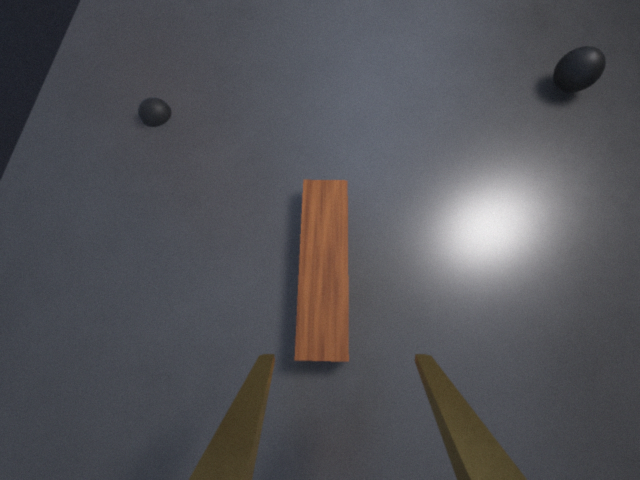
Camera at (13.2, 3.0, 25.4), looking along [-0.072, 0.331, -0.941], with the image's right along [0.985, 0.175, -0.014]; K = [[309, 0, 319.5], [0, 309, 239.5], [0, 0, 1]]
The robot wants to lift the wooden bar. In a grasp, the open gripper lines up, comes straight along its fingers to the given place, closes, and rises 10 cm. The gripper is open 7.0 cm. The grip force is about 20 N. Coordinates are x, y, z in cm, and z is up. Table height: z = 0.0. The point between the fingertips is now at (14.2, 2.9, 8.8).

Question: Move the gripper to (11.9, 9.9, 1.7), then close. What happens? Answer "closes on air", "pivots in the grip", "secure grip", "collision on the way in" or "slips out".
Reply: secure grip

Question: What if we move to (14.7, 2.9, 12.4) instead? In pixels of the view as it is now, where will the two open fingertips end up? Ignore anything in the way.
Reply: (273, 361) and (453, 361)

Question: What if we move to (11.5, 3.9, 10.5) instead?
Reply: (216, 324) and (367, 324)

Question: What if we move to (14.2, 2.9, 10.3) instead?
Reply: (269, 357) and (423, 358)

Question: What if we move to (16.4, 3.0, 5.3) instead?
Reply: (319, 361) and (435, 361)

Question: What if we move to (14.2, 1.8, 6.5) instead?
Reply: (276, 377) and (401, 378)

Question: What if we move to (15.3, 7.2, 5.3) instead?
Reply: (313, 289) and (421, 289)

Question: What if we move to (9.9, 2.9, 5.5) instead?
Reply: (213, 342) and (327, 342)
